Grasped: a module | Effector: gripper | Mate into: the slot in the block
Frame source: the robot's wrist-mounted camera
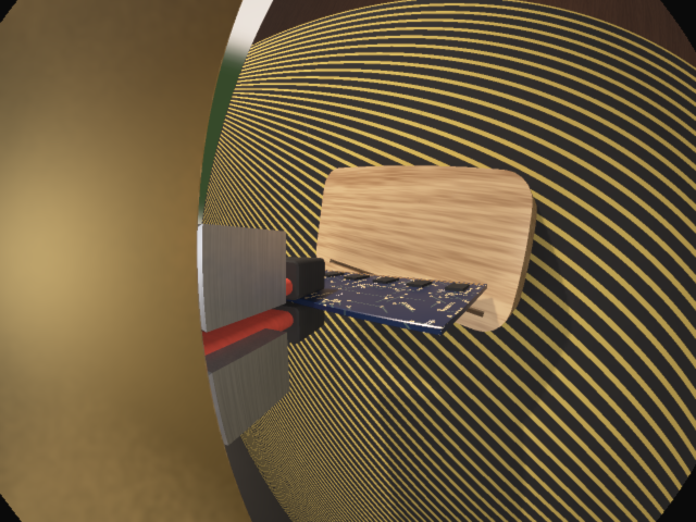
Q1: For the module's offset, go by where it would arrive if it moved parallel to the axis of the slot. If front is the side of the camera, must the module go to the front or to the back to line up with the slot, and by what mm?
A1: To the back, 1.7 mm.
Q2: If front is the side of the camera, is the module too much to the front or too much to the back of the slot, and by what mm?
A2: Too much to the front, 1.7 mm.
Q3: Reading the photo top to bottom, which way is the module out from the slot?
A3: Toward the top
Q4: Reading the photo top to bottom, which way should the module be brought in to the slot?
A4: Toward the bottom
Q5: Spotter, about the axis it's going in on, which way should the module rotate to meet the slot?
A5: Clockwise
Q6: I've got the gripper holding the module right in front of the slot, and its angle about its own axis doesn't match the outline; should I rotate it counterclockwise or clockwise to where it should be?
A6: Rotate it 10° clockwise.
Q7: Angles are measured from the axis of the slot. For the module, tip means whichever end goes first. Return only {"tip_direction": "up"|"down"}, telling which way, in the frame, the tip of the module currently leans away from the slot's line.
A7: {"tip_direction": "up"}
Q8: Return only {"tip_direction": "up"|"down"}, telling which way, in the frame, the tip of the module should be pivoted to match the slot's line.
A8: {"tip_direction": "down"}
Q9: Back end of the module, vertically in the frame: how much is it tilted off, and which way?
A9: 3°, down
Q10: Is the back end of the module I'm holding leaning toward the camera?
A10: Yes.
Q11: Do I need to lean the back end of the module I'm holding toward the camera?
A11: No.
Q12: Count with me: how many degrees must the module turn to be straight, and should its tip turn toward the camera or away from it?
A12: 6 degrees, toward the camera.
